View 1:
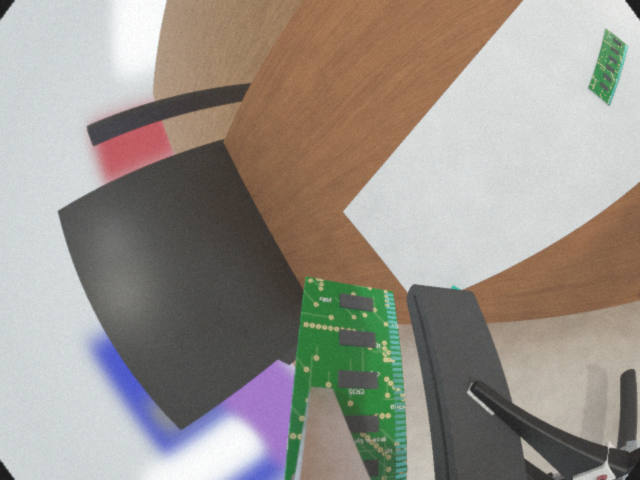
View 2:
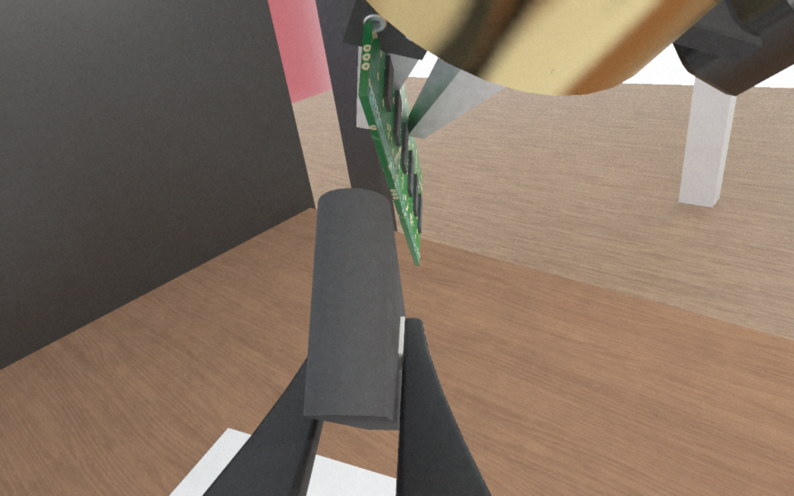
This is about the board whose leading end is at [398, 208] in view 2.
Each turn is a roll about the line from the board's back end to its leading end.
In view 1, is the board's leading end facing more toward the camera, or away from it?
away
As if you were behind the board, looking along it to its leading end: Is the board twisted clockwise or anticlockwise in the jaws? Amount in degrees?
clockwise, 26.1°
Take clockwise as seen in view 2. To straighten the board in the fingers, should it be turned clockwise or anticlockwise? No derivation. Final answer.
clockwise
